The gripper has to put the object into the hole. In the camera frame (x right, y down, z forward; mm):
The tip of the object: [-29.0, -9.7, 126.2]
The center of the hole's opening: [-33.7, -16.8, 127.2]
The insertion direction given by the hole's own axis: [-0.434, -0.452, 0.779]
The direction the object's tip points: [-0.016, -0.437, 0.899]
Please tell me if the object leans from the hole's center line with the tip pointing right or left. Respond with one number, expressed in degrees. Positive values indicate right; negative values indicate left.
25
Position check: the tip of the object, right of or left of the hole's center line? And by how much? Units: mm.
2 mm right
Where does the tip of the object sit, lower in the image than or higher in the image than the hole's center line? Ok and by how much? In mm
6 mm lower
